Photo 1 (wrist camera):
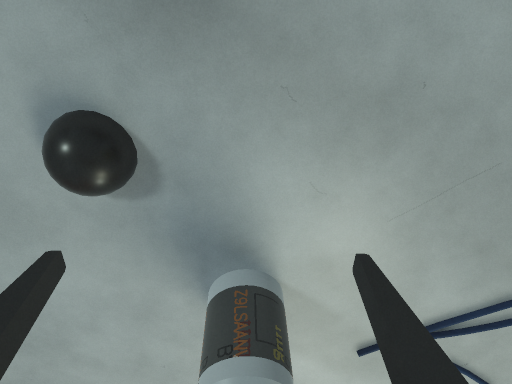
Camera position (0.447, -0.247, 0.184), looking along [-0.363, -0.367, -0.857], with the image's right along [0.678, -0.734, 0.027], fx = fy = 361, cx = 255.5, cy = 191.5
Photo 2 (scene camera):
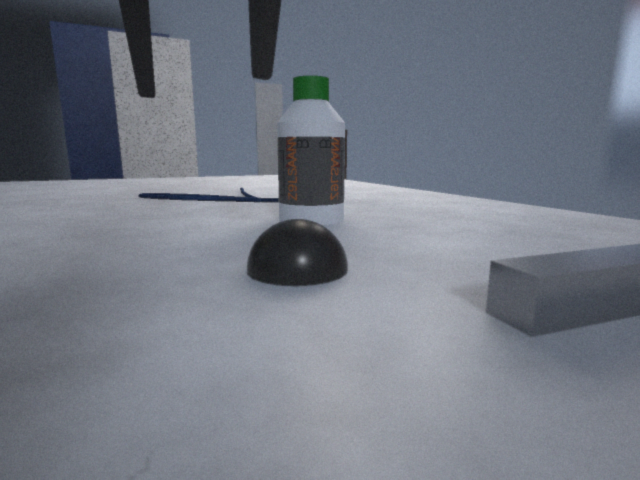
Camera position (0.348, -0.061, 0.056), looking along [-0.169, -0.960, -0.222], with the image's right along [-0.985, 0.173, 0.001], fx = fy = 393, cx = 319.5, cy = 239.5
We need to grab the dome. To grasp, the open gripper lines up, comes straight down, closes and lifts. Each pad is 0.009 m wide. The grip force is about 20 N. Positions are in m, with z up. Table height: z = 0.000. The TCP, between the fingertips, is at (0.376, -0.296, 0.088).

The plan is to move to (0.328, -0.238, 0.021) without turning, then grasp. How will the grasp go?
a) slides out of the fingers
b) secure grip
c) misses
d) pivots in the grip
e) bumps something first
a

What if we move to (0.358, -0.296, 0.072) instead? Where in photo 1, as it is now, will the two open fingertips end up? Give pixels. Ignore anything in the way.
(59, 257) and (309, 259)

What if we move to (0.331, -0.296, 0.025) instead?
(74, 226) and (261, 228)

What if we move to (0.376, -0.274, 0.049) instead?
(56, 169) and (298, 174)

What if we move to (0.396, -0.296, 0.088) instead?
(94, 222) and (402, 226)

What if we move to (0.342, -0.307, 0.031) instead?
(99, 232) and (291, 235)

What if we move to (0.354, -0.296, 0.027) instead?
(94, 202) and (292, 205)

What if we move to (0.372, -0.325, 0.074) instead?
(141, 277) and (382, 278)

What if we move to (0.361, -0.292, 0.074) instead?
(52, 253) and (311, 255)
